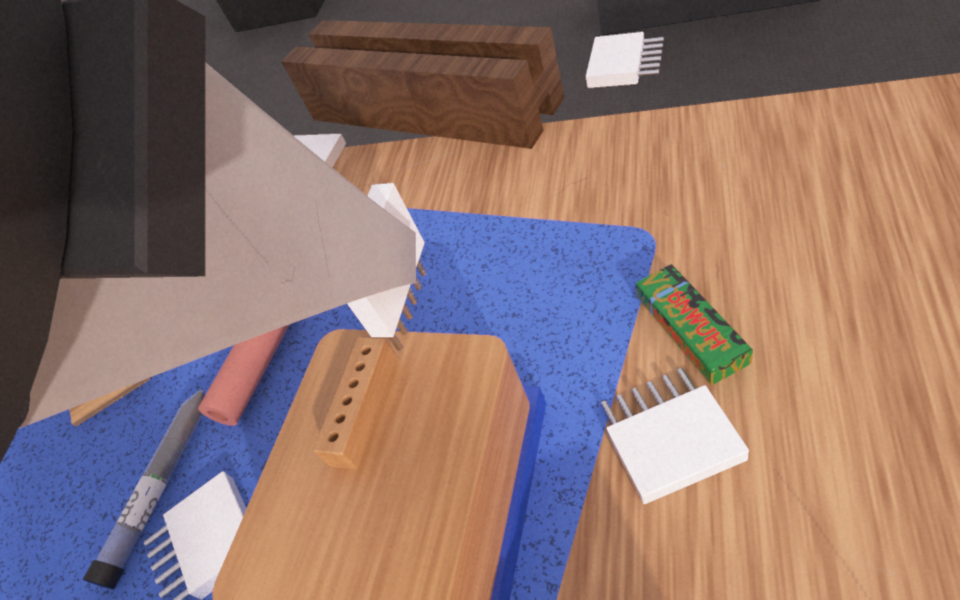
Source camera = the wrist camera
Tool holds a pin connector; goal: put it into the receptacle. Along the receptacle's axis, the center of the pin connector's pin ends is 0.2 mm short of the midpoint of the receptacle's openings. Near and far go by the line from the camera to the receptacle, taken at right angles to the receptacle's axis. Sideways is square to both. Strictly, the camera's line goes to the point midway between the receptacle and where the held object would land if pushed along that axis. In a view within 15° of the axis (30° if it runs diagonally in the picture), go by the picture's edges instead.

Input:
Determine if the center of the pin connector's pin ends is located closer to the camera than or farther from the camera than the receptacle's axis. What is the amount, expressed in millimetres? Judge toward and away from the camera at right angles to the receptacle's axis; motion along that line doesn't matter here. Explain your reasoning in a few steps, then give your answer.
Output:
Leading end at (412, 309), receptacle at (350, 391)
Gap along the axis ≈ 0.2 mm
Pushed straight in, it lands at (412, 309)
Its miss has a component of 32.7 px farther from the camera
Scale that way ≈ 2.8 px/mm
Offset = 32.7 / 2.8 = 11.7 mm
So: farther, 11.7 mm
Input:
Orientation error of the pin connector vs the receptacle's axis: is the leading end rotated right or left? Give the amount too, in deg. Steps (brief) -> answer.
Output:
Leading end at (412, 309)
10 mm back along its center line: (398, 286)
If it were straight, that would be at (399, 286)
The difference has a component of 0.6 px left
At about 3.79 px/mm, that's 0.6 / 3.79 = 0.2 mm
Its top leans asin(0.2 / 10) = 1° that way, so its leading end points right
So: right, 1°
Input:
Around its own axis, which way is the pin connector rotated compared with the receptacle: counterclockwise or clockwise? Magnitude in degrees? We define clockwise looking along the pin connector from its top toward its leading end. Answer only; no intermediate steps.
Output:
counterclockwise, 1°
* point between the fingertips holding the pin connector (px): (389, 258)
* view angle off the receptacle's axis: 40°
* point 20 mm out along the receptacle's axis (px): (315, 349)
